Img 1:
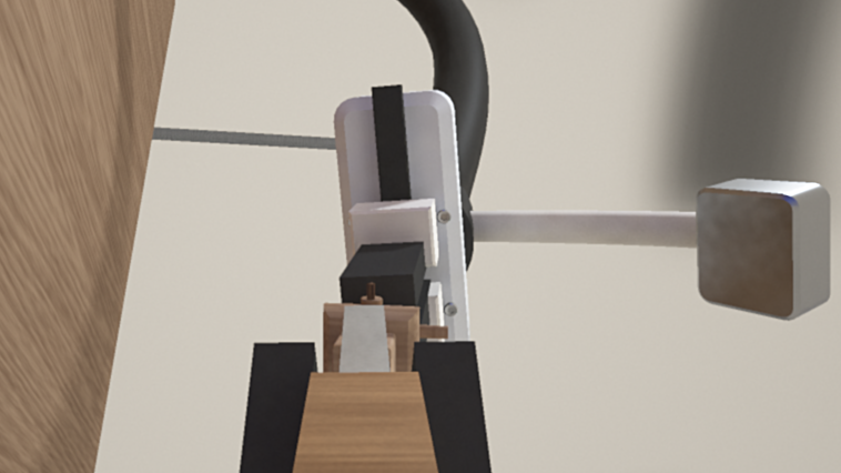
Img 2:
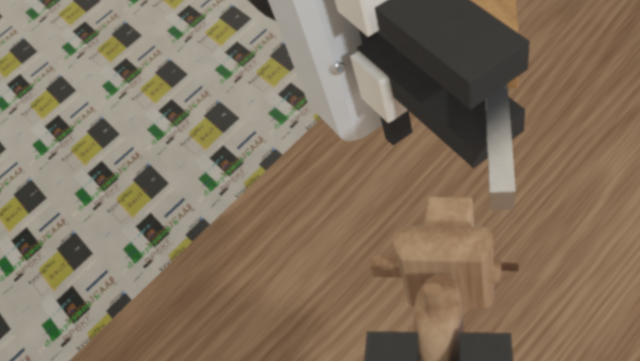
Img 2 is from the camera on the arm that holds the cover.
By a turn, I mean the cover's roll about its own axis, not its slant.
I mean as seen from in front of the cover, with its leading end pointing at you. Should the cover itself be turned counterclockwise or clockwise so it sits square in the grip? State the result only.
Counterclockwise
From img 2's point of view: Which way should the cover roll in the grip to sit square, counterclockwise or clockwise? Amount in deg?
Clockwise, 5°
